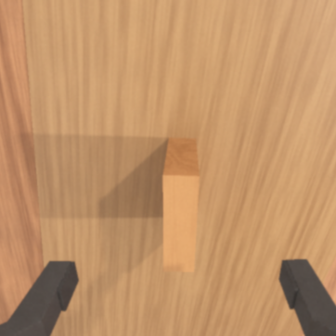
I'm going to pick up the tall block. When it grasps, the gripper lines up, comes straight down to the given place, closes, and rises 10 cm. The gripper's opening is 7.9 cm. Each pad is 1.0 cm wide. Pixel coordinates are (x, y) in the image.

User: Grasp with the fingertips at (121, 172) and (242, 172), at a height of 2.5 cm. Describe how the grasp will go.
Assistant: It's held firmly, and lifts cleanly.
